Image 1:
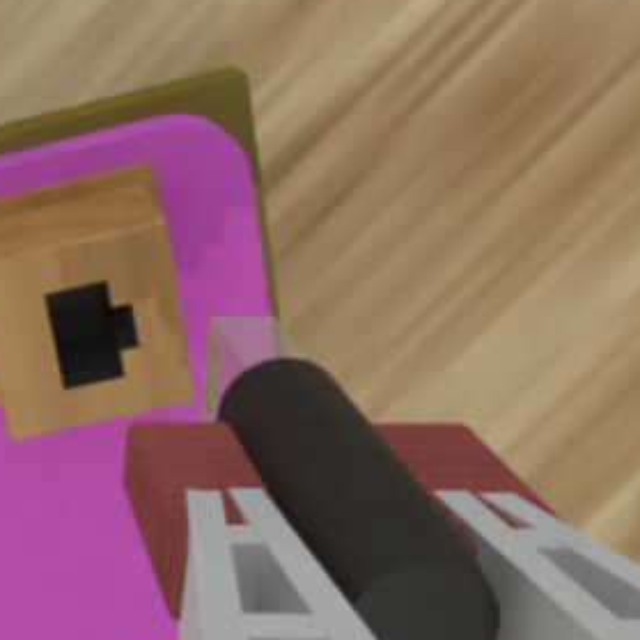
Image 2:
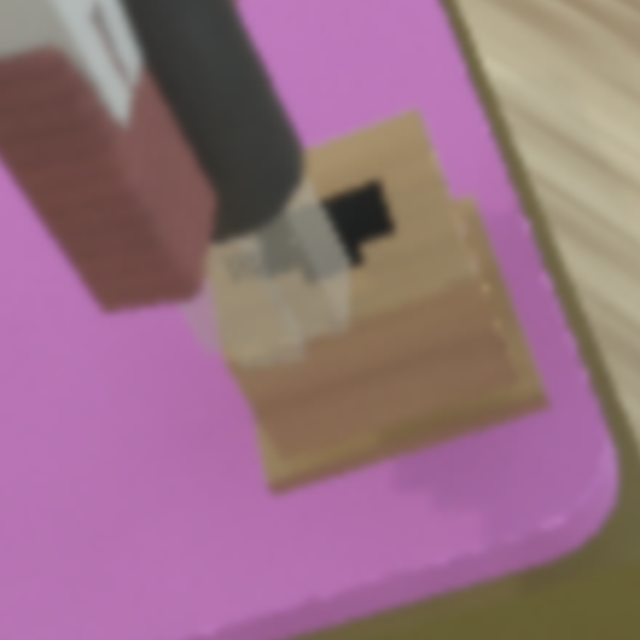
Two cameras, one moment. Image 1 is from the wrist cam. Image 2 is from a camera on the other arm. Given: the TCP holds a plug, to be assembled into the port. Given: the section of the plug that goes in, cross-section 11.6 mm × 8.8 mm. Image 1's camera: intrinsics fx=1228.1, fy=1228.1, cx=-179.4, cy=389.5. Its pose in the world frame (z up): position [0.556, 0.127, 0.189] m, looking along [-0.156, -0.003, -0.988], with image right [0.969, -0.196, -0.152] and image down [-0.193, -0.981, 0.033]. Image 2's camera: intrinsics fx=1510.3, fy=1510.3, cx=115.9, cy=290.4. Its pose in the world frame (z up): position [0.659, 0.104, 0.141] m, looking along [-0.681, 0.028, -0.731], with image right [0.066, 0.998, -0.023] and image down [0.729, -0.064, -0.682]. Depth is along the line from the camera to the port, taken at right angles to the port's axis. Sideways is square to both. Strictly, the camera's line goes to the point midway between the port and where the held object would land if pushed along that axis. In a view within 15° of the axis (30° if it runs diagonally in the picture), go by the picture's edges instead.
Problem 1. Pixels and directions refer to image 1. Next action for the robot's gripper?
Roll the plug 14.0° anticlockwise, as seen from its tail end. Shift the plug 13 mm to the left and 8 mm toward the viewer. Then push it straight in.
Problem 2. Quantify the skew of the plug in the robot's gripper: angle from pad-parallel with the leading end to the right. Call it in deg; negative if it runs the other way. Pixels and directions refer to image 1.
-0.1
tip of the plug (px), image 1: [236, 366]
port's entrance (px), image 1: [84, 336]
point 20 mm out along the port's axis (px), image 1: [112, 408]
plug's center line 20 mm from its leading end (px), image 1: [290, 449]
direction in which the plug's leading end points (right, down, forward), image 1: [0.06, -0.40, 0.91]
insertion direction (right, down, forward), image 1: [0.06, -0.40, 0.92]
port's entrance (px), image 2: [323, 228]
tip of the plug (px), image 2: [279, 310]
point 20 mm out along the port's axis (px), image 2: [248, 70]
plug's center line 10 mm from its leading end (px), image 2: [235, 232]
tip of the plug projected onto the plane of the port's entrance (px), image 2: [309, 366]
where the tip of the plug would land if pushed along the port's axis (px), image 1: [218, 339]
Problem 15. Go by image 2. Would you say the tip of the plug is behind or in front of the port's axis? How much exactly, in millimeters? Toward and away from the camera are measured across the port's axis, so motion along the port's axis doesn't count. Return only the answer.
14 mm in front
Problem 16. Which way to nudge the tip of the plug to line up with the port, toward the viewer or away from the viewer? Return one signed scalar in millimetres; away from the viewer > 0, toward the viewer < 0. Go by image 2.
14
